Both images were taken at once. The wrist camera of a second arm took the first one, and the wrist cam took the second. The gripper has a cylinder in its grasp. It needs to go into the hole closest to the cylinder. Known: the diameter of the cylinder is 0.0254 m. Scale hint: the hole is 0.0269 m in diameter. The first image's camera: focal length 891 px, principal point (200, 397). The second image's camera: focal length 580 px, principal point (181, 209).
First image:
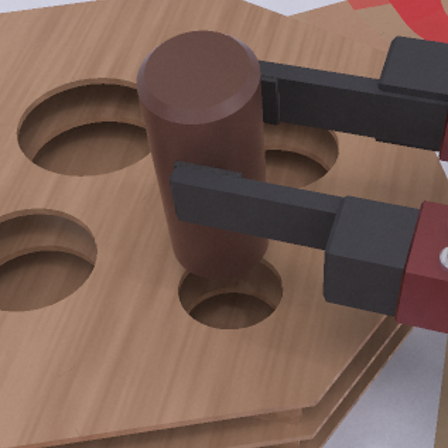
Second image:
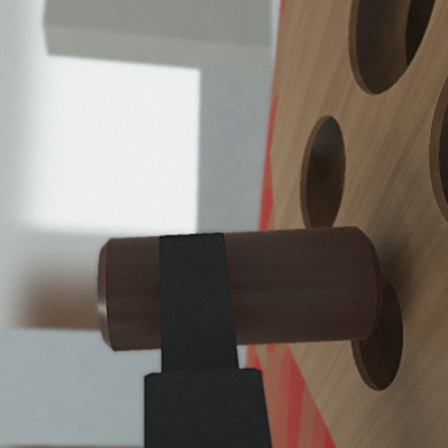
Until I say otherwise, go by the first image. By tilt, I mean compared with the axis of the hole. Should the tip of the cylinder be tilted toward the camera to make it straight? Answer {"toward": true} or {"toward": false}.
{"toward": true}
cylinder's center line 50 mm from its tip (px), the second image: (143, 292)
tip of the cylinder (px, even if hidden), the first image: (221, 242)
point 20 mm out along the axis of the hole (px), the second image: (290, 327)
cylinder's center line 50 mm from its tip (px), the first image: (201, 101)
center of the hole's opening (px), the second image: (374, 330)
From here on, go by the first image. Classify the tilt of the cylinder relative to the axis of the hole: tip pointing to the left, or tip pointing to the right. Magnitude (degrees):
right, 3°
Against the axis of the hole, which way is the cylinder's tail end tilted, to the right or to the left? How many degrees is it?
left, 3°
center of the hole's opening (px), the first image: (230, 288)
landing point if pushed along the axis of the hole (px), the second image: (384, 282)
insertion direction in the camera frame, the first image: [0.05, 0.57, 0.82]
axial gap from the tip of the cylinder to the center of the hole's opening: 4.5 mm
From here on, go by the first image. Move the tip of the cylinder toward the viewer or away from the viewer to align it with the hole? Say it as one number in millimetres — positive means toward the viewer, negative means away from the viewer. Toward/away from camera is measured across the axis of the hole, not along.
+12.1
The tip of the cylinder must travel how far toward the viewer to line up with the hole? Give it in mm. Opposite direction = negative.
+12.1
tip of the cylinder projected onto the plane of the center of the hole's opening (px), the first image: (221, 254)
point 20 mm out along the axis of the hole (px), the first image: (228, 232)
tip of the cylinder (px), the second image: (366, 281)
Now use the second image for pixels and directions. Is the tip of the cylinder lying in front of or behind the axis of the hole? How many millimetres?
in front, 5.5 mm
